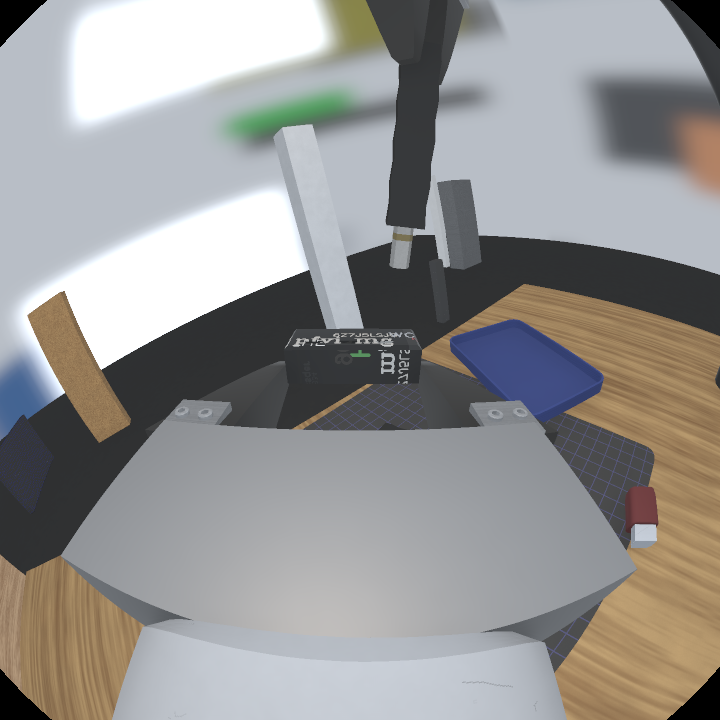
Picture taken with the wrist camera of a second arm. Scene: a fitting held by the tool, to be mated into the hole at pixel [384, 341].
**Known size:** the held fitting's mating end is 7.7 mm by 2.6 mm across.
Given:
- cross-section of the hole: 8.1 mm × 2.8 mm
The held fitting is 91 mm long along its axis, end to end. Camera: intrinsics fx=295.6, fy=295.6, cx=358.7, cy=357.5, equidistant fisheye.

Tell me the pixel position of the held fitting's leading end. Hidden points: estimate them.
(399, 267)
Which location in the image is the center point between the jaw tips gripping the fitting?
(418, 73)
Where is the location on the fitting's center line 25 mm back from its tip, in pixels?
(406, 205)
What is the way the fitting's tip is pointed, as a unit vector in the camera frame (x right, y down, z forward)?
[-0.07, 0.83, 0.55]
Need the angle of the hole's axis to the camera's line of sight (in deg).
67.7
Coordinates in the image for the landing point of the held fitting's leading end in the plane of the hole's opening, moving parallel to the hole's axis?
(395, 345)
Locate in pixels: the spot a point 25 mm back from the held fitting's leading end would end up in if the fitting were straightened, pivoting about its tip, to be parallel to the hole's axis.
(400, 205)
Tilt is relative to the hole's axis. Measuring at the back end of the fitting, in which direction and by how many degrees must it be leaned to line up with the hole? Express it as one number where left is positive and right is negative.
+4.7°
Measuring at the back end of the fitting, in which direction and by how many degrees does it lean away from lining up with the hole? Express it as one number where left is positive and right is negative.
-4.7°
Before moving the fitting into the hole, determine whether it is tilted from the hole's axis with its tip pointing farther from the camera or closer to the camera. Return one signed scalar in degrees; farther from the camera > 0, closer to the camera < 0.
7.7
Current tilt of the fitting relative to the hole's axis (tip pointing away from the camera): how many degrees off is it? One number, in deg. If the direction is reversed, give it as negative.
7.7
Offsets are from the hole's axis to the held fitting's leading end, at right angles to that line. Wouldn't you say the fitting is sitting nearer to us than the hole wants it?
Yes
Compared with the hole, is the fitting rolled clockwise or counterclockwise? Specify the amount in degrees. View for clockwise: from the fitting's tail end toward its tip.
2.5 degrees clockwise
